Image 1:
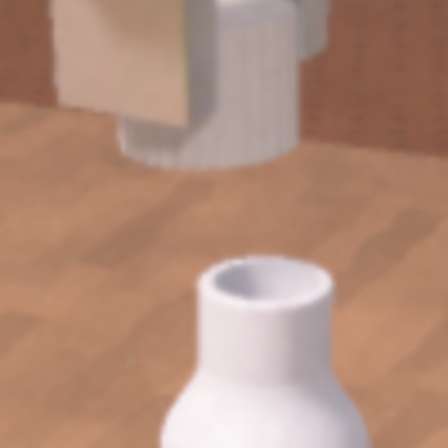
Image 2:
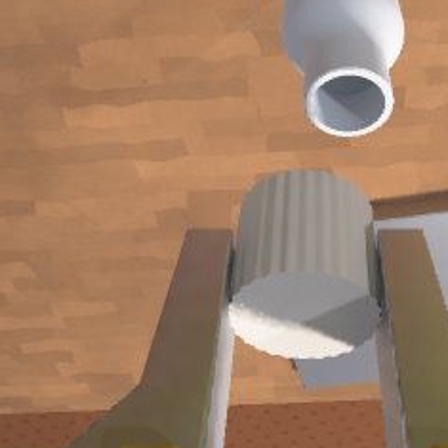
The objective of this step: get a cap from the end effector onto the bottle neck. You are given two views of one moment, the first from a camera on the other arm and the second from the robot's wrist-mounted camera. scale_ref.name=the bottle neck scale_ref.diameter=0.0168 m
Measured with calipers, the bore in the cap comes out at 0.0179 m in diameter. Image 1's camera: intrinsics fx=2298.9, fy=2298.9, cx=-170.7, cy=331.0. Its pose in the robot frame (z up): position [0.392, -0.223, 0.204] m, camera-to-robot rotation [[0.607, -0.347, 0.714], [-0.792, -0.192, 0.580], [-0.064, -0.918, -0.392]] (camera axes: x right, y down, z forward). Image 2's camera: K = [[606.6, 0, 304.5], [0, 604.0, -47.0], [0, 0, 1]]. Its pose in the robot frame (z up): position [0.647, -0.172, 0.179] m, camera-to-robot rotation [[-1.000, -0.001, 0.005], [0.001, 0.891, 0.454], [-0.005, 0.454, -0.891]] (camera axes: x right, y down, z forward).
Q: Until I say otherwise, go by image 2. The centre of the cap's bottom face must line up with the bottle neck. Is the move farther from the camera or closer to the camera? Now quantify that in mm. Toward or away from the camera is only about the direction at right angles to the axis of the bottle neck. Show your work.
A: Image 2: leading end at (306, 215), bottle neck at (348, 104)
Image 1: leading end at (208, 142), bottle neck at (266, 280)
Let g be the gap along the axis, d the offset away from image 2's camera, and s the offset to the right in image 2
s ≈ -8.5 mm
In image 2 it looks 18.3 mm out along the axis: 0.66 g + 0.75 d + 0.04 s = 18.3
In image 1 it looks -7.6 mm across the axis (right is positive): -0.91 d - 0.42 s = -7.6
Solving: g = 14.3 mm, d = 12.3 mm
Final answer: closer, 12.3 mm
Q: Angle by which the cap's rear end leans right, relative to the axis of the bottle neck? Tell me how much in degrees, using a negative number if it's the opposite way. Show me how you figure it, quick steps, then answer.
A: Leading end at (306, 215)
10 mm back along its center line: (305, 268)
If it were straight, that would be at (305, 267)
The difference has a component of 0.9 px left
At about 6.21 px/mm, that's 0.9 / 6.21 = 0.1 mm
Its rear end leans asin(0.1 / 10) = 1° that way, so its leading end points right
Final answer: -1
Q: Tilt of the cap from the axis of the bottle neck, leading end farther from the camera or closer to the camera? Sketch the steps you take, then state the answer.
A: Leading end at (306, 215)
10 mm back along its center line: (305, 268)
If it were straight, that would be at (305, 267)
The difference has a component of 1.7 px farther from the camera
At about 4.06 px/mm, that's 1.7 / 4.06 = 0.4 mm
Its rear end leans asin(0.4 / 10) = 2° that way, so its leading end points closer to the camera
Final answer: closer
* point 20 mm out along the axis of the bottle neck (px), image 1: (268, 132)
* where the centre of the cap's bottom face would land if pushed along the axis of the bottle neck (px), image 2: (306, 154)
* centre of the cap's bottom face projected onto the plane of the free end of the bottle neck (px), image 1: (208, 244)
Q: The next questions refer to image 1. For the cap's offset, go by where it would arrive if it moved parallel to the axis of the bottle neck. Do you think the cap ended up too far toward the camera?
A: No
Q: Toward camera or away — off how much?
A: 13.0 mm away from the camera.
